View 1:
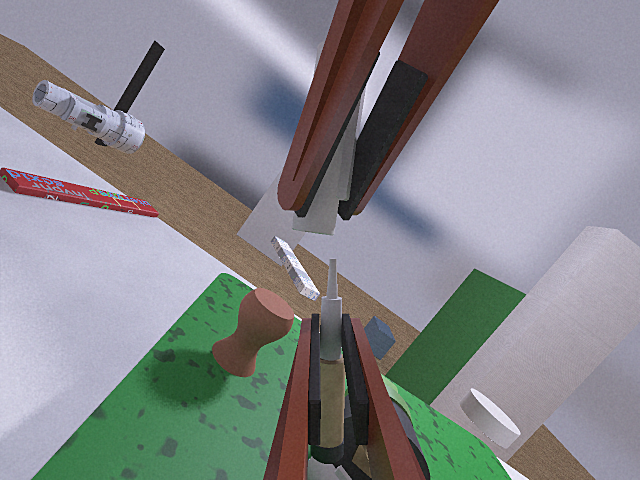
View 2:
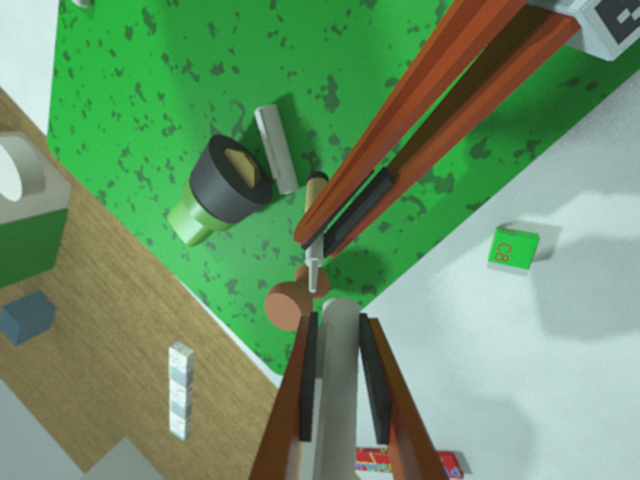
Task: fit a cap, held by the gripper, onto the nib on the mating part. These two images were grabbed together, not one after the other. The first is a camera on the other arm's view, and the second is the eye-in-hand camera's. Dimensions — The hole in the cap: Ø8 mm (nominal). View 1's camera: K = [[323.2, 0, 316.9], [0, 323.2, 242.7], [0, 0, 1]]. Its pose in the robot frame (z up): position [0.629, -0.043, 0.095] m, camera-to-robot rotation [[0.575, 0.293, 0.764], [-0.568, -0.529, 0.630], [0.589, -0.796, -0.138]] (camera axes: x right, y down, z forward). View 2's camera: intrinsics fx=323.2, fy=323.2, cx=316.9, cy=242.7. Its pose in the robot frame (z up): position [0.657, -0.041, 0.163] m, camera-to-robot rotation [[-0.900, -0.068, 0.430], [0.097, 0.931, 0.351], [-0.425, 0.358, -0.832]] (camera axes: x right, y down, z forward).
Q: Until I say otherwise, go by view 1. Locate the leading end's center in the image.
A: (312, 232)
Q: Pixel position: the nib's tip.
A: (333, 258)
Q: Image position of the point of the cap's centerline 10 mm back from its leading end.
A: (318, 194)
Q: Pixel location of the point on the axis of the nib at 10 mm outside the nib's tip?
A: (334, 223)
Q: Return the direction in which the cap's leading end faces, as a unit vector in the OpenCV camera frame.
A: [-0.15, 0.99, 0.05]
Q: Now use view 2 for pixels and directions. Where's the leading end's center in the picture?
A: (341, 307)
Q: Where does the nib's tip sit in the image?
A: (312, 290)
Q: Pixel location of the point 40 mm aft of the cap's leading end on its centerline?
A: (329, 462)
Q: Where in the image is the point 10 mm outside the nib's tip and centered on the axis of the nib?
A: (311, 319)
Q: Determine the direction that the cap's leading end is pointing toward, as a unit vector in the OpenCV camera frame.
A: [0.12, -0.71, 0.69]
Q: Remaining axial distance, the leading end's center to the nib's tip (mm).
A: 7.3 mm
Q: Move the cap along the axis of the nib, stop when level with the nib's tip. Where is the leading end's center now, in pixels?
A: (341, 287)
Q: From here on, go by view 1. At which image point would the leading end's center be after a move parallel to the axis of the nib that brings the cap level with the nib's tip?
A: (311, 260)
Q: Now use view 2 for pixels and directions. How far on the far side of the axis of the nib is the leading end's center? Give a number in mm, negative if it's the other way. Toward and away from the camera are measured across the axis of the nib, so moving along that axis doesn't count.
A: -2.6
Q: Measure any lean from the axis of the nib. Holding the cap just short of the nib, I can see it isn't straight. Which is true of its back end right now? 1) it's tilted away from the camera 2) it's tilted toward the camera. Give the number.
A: 2
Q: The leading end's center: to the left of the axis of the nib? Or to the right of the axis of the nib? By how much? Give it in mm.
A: right, 9.2 mm
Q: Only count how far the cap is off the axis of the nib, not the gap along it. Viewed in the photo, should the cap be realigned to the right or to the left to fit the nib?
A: Left
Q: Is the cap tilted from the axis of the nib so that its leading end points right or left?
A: right
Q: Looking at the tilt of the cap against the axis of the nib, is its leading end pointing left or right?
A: right
